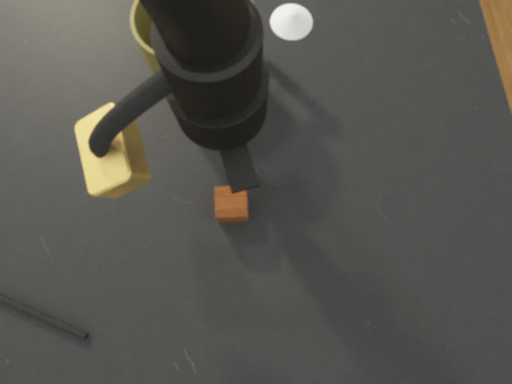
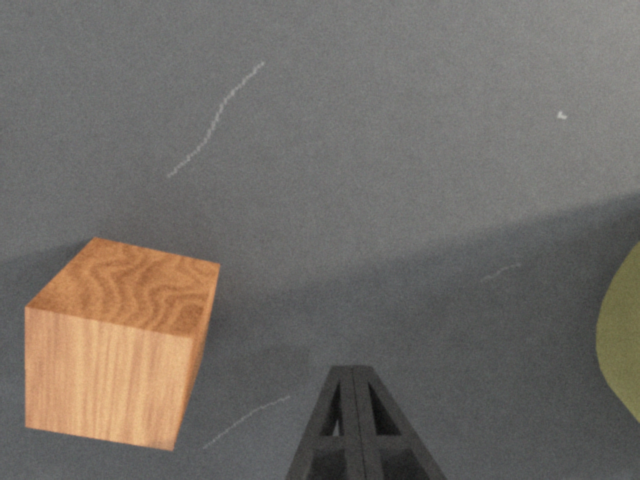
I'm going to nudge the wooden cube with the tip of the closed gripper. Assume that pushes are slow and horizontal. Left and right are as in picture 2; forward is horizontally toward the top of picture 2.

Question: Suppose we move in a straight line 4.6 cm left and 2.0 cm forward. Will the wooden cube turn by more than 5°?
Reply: Yes

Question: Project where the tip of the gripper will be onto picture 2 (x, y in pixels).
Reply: [143, 316]

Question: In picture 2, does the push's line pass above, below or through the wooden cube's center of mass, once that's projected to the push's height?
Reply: Above it
